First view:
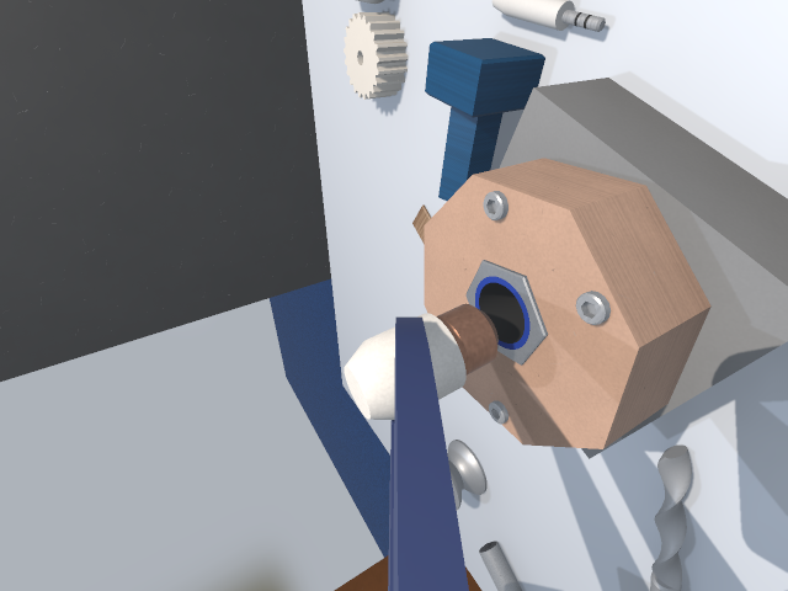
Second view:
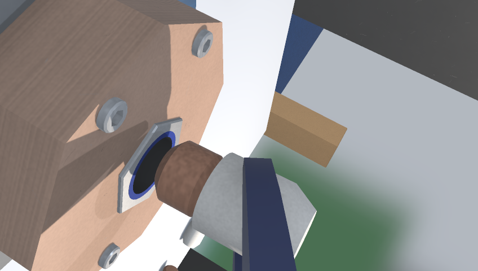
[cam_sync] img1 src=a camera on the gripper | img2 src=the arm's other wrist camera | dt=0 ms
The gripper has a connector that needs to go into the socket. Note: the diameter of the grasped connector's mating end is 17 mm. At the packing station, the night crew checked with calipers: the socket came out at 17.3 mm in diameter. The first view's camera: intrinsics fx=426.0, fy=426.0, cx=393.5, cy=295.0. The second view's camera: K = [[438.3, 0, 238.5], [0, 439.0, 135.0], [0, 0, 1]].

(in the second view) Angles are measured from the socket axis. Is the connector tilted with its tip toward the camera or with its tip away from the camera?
It's tilted 4.5° with its tip away from the camera.
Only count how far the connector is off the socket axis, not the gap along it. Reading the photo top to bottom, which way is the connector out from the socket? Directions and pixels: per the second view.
Toward the top
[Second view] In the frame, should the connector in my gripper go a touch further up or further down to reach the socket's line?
down
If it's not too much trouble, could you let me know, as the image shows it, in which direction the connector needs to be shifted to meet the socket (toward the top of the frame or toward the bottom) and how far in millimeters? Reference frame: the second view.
Toward the bottom of the frame, 2 mm
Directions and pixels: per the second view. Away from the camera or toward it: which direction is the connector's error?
Toward the camera.
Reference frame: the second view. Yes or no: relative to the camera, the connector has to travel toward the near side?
No
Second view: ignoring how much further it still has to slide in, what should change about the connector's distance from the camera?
make it farther
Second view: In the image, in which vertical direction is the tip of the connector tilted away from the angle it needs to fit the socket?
Down
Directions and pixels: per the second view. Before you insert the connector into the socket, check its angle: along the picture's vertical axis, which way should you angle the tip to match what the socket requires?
Up
